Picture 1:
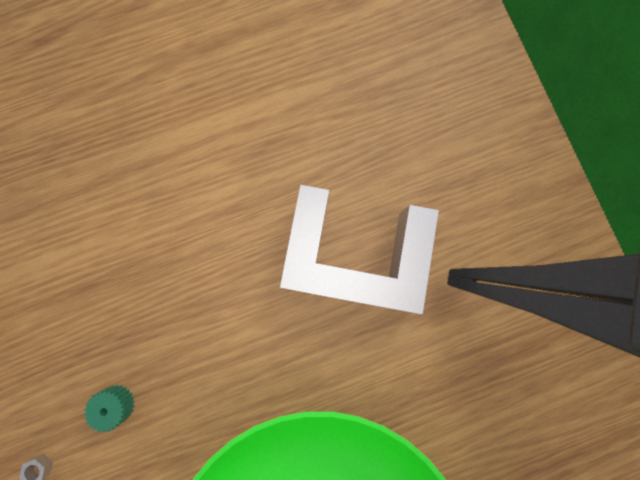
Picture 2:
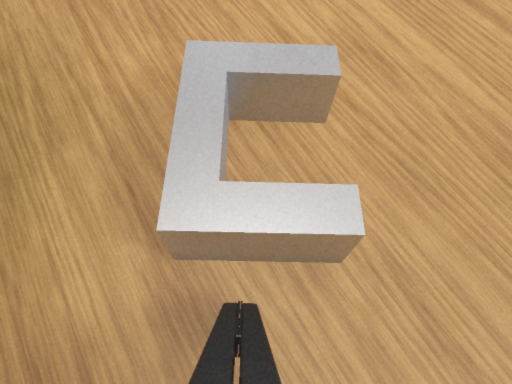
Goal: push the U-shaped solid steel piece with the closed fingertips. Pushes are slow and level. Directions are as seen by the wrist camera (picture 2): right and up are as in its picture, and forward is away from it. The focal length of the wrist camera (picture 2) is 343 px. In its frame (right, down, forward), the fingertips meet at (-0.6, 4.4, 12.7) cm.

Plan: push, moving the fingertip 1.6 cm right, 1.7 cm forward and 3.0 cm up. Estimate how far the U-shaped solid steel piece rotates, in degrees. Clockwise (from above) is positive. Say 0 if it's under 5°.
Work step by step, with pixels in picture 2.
The push goes from (240, 310) to (281, 225).
In picture 2, it goes mostly up.
The center of mass is at (243, 145). Projected to the push's height, it's at (243, 152).
The push's line passes right of the center of mass.
Pushing up, right of the center of mass, turns it counterclockwise.
Answer: -8
